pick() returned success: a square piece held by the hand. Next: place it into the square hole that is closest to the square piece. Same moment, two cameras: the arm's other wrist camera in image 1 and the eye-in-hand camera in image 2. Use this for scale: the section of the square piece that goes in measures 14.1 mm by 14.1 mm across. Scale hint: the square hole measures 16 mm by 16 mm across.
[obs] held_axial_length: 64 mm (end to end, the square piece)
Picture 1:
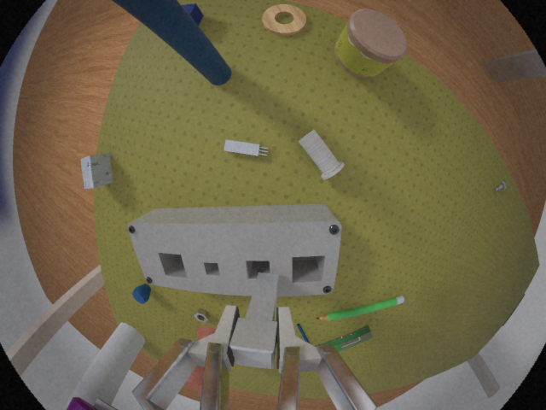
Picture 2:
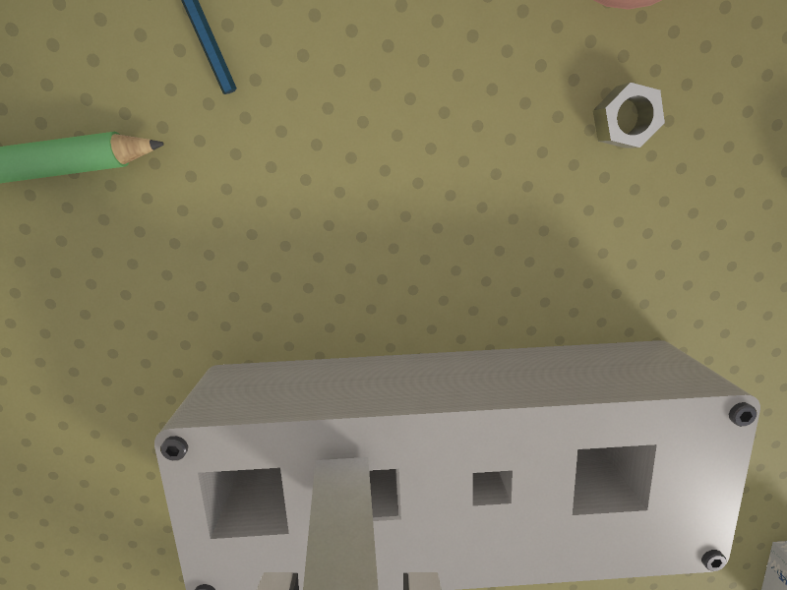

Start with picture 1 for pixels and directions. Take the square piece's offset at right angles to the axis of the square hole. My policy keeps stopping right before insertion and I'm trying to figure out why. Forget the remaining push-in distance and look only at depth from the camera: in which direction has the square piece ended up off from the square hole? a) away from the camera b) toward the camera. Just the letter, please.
a

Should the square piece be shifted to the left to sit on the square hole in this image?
Yes

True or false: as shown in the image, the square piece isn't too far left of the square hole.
True

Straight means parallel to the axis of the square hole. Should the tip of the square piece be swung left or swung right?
It should be swung left.

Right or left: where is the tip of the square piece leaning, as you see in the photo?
right
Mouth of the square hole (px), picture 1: (258, 270)
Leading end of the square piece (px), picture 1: (268, 280)
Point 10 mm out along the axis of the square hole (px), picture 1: (256, 279)
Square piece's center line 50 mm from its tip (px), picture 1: (256, 338)
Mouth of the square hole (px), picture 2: (369, 496)
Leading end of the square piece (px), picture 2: (342, 480)
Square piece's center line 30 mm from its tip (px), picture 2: (342, 575)
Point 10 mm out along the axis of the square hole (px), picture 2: (369, 522)
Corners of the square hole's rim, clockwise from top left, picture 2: (338, 473), (396, 470), (398, 517), (343, 521)
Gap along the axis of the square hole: 2 mm
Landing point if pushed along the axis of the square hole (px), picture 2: (343, 475)
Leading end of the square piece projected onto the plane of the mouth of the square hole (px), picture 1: (268, 279)

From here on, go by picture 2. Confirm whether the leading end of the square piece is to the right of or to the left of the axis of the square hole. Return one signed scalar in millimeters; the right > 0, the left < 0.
-8
